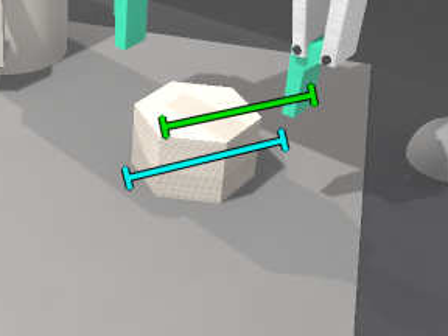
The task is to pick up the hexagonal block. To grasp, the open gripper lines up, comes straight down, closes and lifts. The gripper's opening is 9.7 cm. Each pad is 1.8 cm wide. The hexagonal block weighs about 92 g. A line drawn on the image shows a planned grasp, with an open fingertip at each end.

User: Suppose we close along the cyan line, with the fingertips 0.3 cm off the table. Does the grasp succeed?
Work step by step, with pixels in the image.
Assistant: Open fingertips: [127, 178] and [283, 140]
Way in: clear.
The fingers overlap it by 3.3 cm from their tips.
Width at the pads: 5.7 cm
Once gripped, the pads press on it head-on.
Weight: about 92 g
Center of mass: [195, 140], 0.2 cm horizontally from the middle of where it's gripped
The pads can hold that.
Answer: Yes
